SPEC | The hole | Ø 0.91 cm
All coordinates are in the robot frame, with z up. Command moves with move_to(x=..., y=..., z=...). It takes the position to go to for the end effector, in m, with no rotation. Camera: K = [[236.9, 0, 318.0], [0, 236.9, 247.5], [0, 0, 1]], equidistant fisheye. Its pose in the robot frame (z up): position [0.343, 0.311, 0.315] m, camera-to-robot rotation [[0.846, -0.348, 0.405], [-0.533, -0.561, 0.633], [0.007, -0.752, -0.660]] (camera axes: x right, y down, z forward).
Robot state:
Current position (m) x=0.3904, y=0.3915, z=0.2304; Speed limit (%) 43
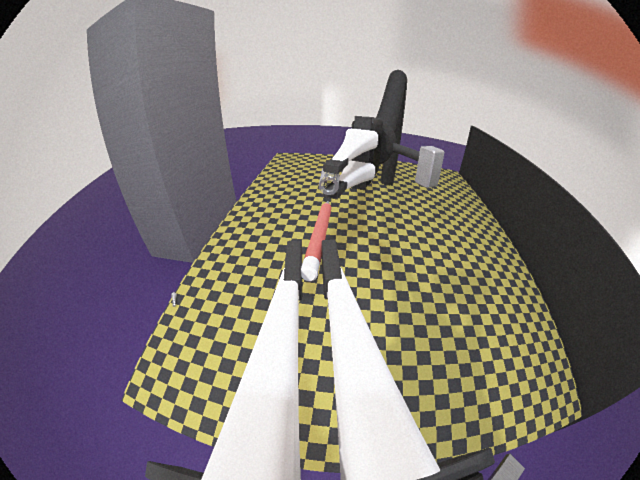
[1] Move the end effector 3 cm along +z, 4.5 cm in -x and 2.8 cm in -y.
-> move_to(x=0.3454, y=0.3635, z=0.2604)

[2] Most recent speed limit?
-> 43%
